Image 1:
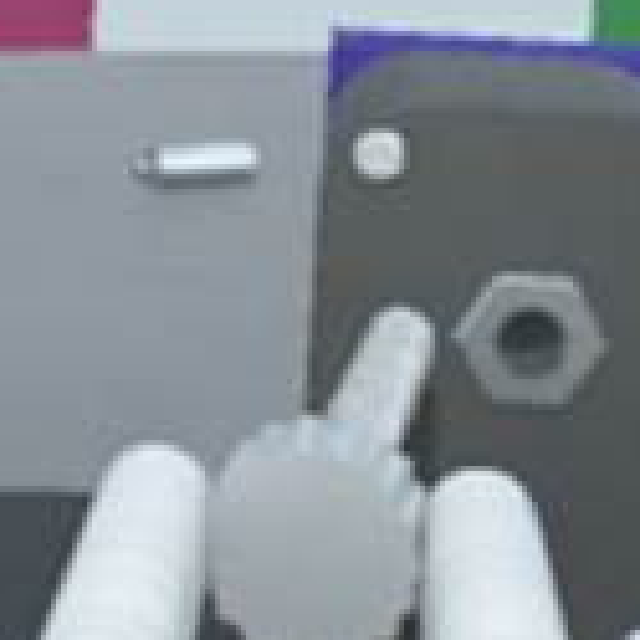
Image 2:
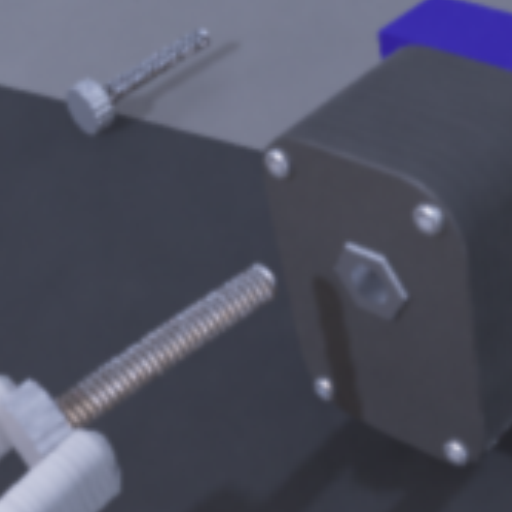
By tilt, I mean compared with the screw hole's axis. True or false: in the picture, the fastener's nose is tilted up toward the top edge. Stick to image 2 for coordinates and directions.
False
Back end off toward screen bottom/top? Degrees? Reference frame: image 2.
Toward screen top, 7°
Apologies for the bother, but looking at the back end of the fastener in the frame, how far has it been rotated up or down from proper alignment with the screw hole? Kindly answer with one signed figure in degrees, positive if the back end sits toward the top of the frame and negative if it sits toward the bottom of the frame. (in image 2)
+7°
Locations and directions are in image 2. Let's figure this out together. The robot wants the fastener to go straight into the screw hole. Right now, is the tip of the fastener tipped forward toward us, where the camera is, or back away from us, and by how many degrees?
Forward toward us, 6 degrees.
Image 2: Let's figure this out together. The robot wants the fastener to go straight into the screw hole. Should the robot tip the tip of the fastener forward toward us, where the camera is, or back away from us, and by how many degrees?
Back away from us, 6 degrees.
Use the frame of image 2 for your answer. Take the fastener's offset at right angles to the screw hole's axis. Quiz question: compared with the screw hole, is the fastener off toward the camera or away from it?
Away from it
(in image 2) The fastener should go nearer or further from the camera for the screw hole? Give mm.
Nearer, 6.8 mm.
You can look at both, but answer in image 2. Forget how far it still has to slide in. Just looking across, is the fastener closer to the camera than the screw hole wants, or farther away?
farther away
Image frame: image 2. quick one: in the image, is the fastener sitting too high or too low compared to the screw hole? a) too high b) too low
a
